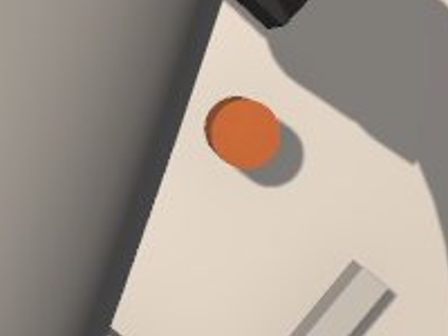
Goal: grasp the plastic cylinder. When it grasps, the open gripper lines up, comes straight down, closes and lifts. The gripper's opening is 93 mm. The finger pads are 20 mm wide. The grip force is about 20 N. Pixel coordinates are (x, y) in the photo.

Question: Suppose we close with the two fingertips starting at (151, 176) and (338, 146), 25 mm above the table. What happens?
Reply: It's held firmly, and lifts cleanly.
